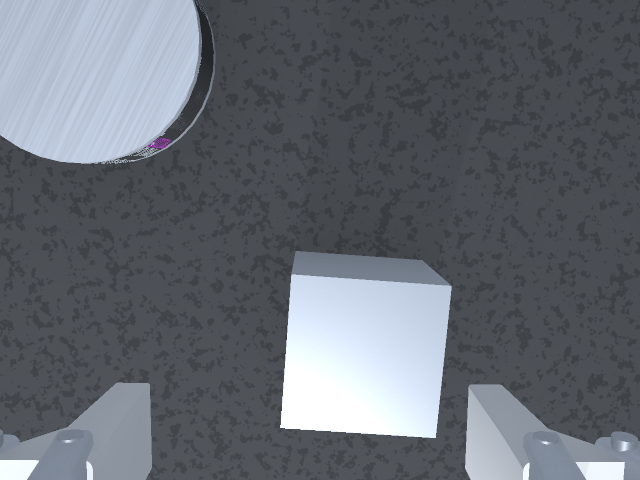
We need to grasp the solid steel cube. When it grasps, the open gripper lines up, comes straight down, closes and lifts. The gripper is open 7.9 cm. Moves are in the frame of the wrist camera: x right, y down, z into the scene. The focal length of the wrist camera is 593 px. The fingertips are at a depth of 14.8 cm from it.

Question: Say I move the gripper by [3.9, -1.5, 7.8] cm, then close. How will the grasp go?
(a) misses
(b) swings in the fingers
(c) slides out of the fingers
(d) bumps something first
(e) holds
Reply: d

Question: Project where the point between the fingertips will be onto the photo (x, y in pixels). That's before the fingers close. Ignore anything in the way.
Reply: [415, 323]

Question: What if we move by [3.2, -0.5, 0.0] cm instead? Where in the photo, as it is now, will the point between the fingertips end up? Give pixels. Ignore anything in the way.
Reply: [435, 406]

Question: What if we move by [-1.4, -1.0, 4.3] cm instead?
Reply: [268, 354]

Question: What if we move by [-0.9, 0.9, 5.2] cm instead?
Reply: [285, 406]

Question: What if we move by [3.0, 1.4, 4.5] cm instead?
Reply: [402, 425]
